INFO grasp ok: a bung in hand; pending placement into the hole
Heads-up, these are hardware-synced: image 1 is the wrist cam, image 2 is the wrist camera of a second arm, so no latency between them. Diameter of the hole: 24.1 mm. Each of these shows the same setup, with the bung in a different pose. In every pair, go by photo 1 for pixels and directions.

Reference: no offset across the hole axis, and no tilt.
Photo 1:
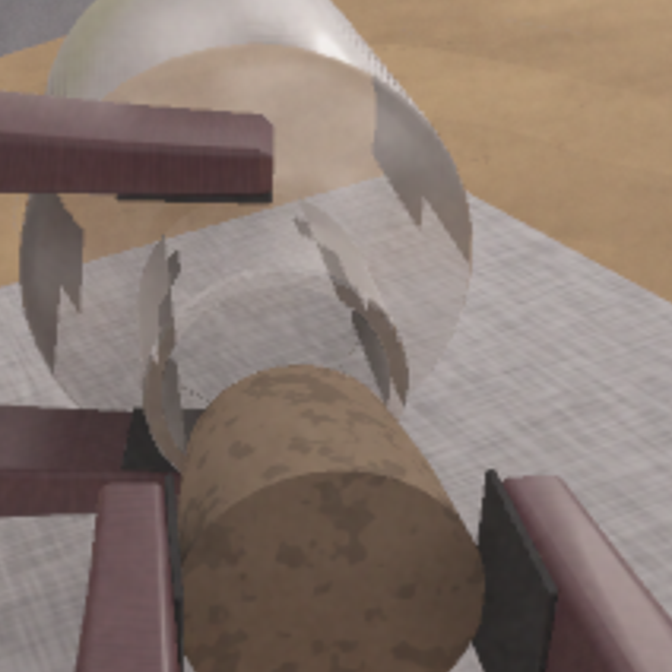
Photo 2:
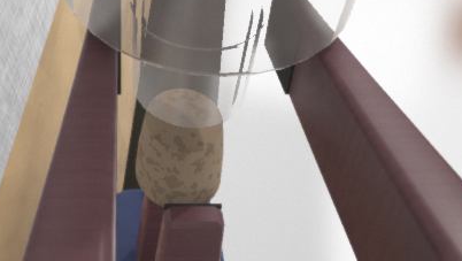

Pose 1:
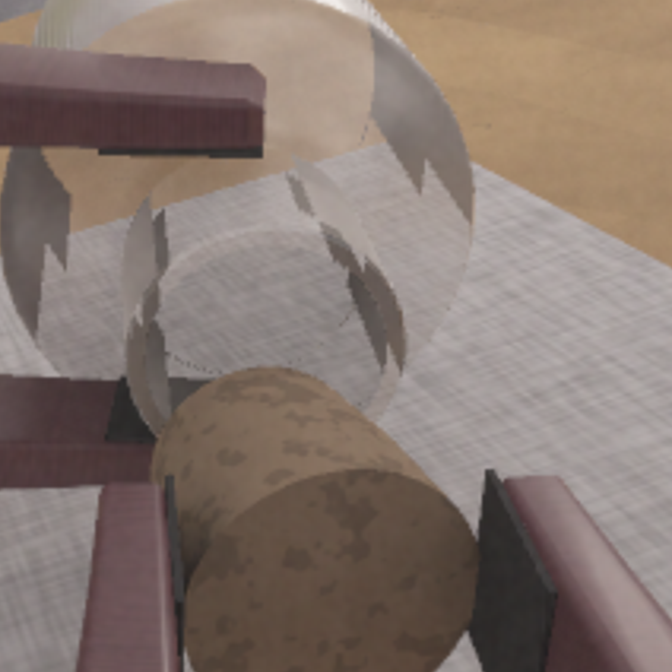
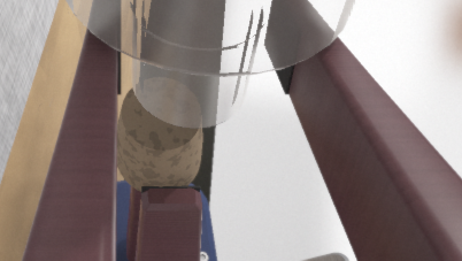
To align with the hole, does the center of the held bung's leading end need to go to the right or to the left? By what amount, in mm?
3.1 mm right
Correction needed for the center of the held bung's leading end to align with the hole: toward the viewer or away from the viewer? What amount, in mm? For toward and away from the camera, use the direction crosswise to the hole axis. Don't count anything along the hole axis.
5.9 mm toward
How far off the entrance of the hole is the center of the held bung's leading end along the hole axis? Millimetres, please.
9.3 mm

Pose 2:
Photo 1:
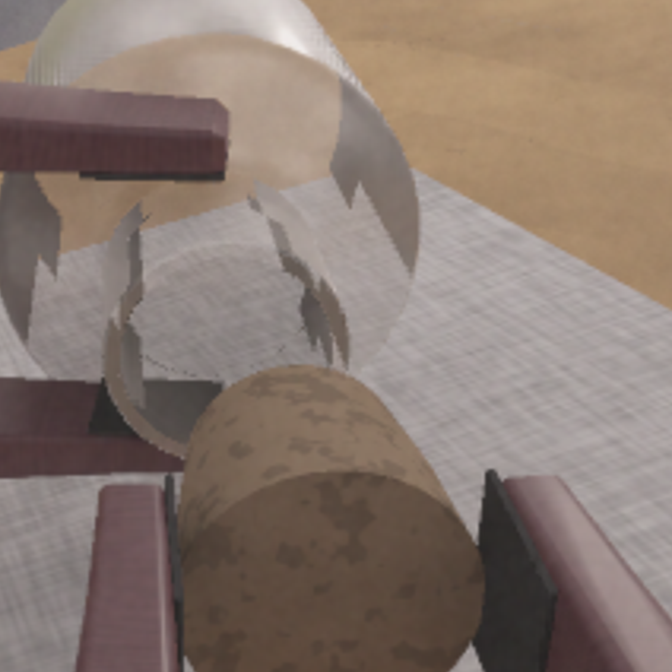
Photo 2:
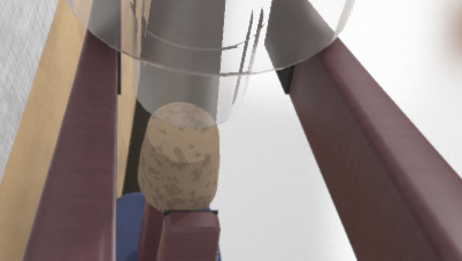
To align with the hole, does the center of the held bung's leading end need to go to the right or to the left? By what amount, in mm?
4.4 mm left
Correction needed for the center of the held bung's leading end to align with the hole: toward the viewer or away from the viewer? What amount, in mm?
0.0 mm
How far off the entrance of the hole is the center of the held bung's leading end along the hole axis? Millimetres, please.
25.3 mm

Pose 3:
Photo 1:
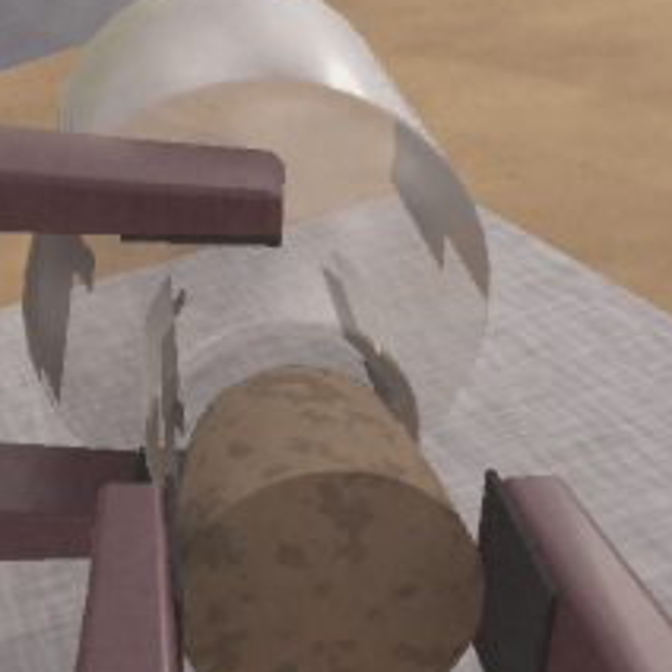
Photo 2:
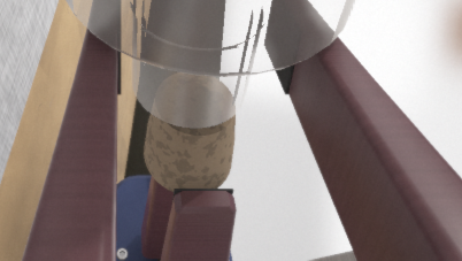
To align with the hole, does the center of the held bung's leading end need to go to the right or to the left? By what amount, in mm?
0.6 mm left
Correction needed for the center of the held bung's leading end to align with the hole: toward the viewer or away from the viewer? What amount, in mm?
2.2 mm away
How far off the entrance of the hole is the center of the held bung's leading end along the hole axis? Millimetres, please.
7.6 mm

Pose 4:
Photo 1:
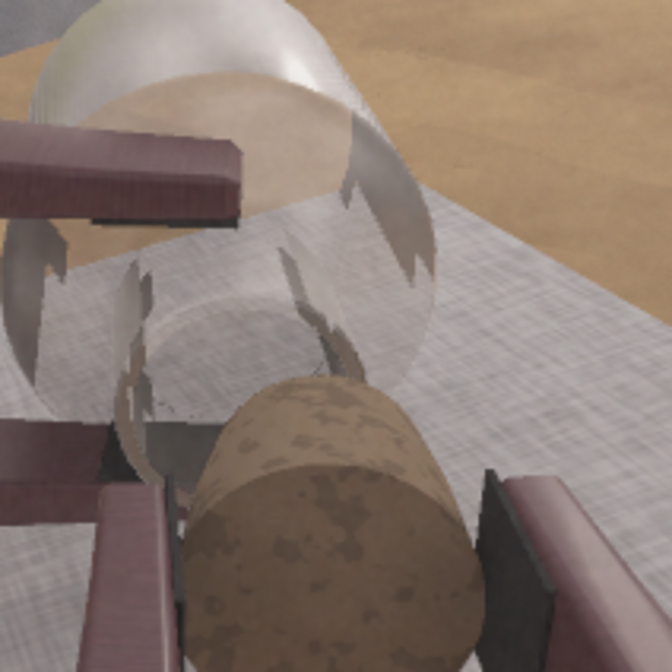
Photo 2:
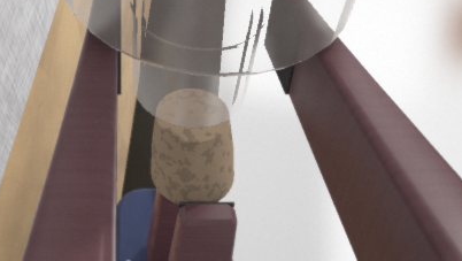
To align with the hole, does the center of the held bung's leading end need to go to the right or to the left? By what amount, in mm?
6.2 mm left
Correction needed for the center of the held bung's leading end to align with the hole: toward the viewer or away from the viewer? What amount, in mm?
1.9 mm away
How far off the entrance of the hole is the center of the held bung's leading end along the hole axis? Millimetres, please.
19.3 mm

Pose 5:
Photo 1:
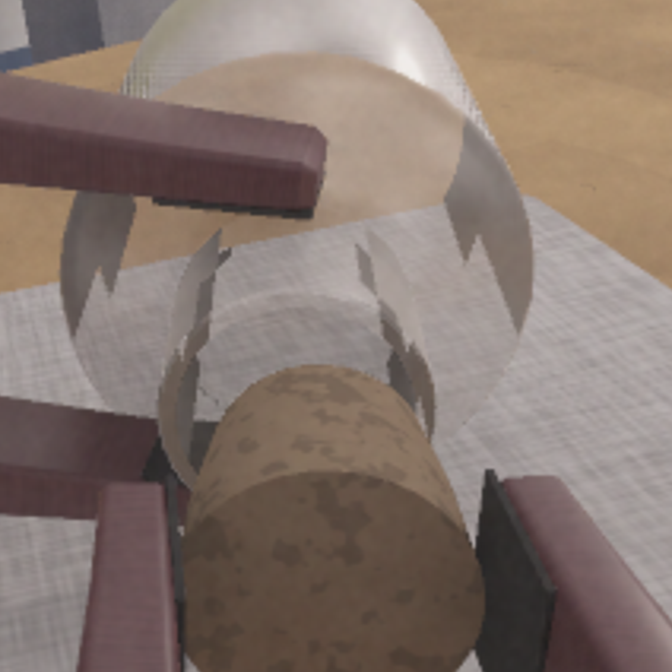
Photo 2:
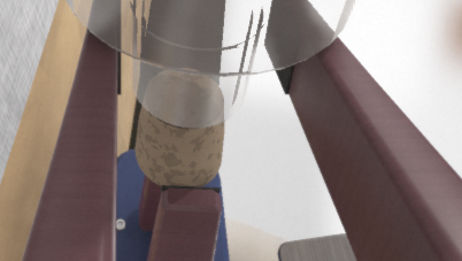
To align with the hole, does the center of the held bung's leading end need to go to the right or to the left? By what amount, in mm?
2.1 mm left
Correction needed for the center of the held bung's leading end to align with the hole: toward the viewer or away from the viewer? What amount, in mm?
0.4 mm toward
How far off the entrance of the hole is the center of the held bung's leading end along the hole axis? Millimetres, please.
8.1 mm
